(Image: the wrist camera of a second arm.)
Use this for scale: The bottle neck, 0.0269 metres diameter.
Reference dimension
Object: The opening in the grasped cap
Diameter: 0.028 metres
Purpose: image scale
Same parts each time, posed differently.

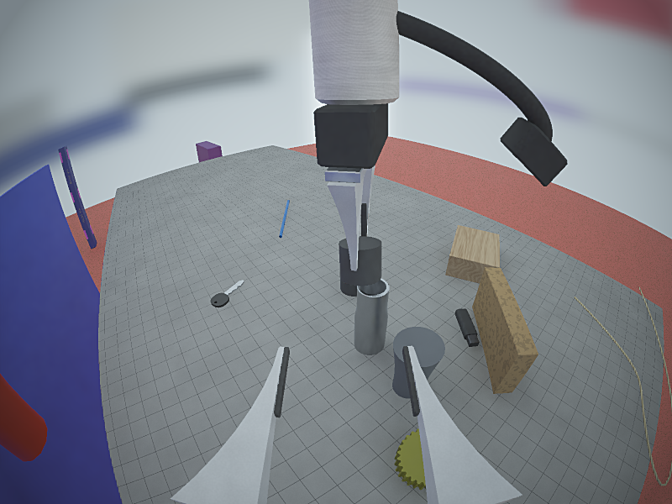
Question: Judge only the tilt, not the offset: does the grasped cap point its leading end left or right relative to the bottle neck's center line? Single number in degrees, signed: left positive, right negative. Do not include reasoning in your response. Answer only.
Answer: -3

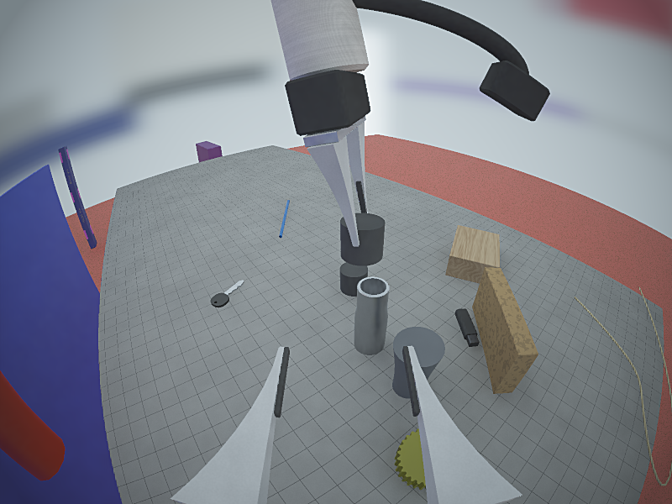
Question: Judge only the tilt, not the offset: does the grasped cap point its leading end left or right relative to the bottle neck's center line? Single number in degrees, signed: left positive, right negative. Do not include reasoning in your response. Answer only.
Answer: 0

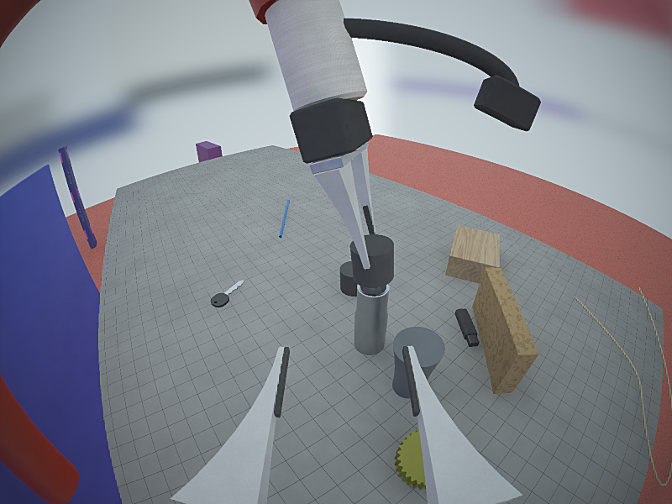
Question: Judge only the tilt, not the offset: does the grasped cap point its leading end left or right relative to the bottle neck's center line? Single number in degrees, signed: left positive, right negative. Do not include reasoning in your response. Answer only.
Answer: -5
